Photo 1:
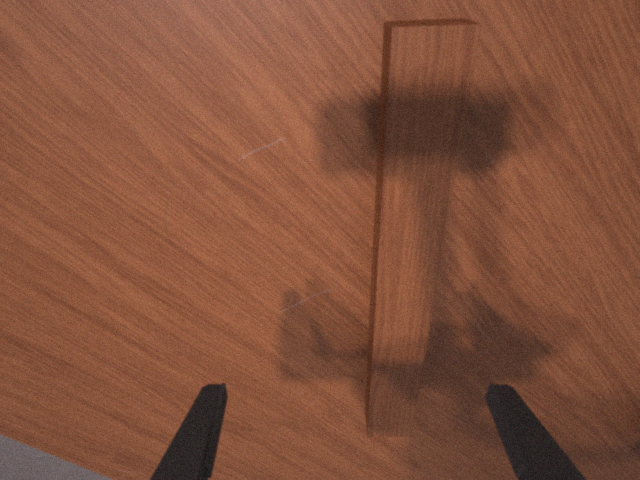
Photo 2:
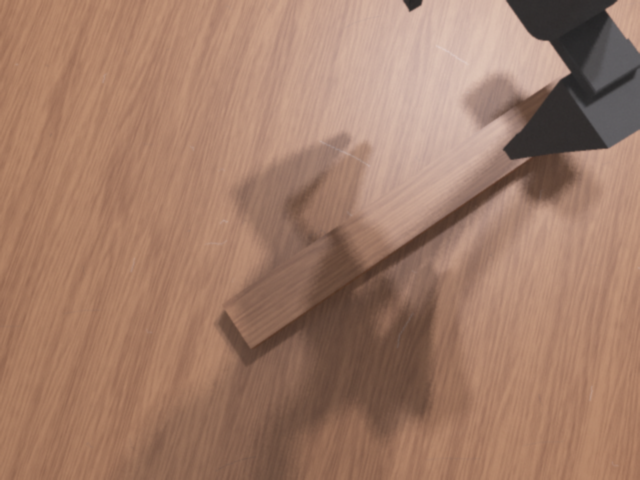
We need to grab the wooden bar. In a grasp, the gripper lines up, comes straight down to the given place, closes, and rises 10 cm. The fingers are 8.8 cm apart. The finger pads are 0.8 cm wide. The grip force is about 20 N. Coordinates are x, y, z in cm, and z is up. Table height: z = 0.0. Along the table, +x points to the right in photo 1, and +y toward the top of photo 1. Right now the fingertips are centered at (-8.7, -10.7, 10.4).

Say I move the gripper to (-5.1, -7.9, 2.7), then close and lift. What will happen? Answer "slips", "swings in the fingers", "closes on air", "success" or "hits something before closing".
closes on air

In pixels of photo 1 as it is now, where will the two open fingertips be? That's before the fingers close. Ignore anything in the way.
(328, 204) and (518, 205)

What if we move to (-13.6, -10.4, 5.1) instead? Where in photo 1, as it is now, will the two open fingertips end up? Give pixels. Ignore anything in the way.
(136, 280) and (336, 282)

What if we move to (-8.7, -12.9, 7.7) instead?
(245, 366) and (452, 366)

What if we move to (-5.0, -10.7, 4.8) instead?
(331, 281) and (524, 282)
